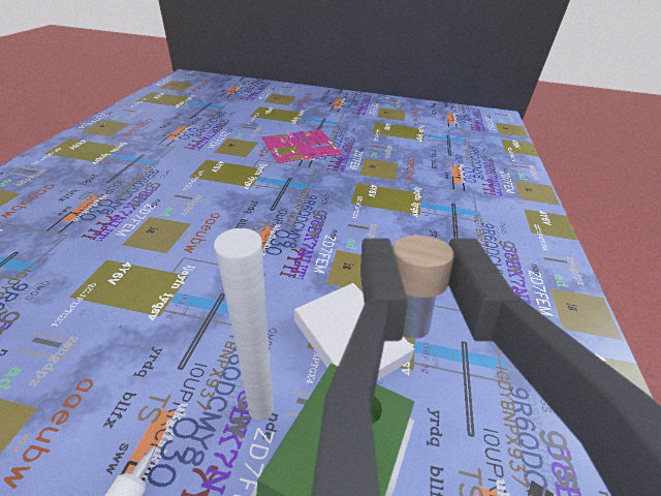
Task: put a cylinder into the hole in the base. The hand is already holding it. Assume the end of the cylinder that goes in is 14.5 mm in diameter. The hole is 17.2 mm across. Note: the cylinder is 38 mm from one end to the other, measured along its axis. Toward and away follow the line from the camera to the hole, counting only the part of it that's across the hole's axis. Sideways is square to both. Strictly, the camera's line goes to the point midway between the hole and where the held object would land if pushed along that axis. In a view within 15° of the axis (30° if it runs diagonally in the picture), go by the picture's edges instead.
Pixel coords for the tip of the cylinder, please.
[410, 329]
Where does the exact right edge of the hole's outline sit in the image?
[381, 414]
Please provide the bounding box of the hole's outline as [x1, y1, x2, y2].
[341, 389, 381, 424]
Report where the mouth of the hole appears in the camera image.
[361, 406]
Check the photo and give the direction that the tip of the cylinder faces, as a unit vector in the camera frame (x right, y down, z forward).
[0.00, 0.87, 0.50]
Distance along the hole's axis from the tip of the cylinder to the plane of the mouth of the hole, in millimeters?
35 mm
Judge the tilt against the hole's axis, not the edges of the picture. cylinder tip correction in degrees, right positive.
-7
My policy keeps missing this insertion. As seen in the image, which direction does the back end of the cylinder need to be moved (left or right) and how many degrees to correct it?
Right, 7 degrees
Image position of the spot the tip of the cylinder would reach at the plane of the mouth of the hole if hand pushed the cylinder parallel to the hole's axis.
[392, 386]
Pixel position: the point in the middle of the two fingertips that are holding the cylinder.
[417, 257]
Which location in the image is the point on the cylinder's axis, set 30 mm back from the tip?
[420, 267]
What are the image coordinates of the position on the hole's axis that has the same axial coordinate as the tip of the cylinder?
[378, 347]
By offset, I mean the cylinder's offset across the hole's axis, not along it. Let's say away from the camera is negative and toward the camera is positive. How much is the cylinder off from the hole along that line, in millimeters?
-16 mm
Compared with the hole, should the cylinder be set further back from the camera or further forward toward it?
Further forward
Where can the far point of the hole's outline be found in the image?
[367, 391]
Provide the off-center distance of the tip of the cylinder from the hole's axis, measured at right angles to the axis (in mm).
19 mm
